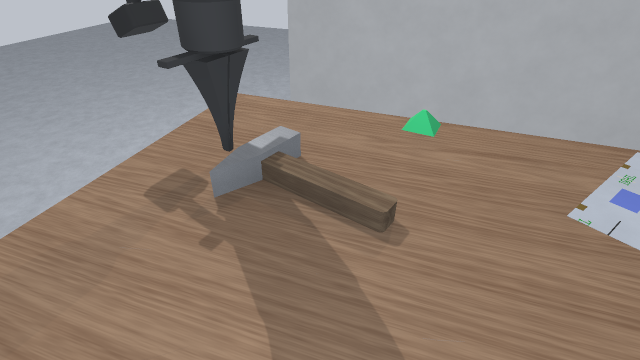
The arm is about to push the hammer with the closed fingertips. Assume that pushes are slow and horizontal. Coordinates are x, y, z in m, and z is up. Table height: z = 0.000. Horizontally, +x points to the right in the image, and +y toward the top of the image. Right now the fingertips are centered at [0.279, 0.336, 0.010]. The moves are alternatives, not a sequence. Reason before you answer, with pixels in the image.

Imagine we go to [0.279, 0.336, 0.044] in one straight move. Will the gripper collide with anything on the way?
Path of the gripper's tip: [228, 149] to [224, 123]
Height above the table: 0.010 m to 0.044 m
Nothing is in the way.
Answer: No.

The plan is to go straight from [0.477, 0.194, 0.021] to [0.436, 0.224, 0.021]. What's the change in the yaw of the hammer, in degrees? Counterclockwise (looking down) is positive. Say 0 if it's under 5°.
Center of mass: [267, 158]
Path: [424, 221] to [372, 199]
Looking along the push, its line passes 0.004 m left of the center of mass.
That leaves almost no lever to turn it.
Answer: 0

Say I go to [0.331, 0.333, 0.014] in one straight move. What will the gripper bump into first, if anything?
Path of the gripper's tip: [228, 149] to [271, 148]
Height above the table: 0.010 m to 0.014 m
After 0.034 m, a finger hits the hammer at [256, 138].
Answer: The hammer

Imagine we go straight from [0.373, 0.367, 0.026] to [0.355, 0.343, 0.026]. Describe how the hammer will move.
Center of mass: [267, 158]
Path: [308, 127] to [292, 135]
The line of the push goes through the center of mass.
That leaves almost no lever to turn it.
Answer: It slides along with almost no turn.

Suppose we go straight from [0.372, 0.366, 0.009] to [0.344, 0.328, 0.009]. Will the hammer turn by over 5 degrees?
Center of mass: [267, 158]
Path: [307, 139] to [282, 154]
The line of the push goes through the center of mass.
That leaves almost no lever to turn it.
Answer: No
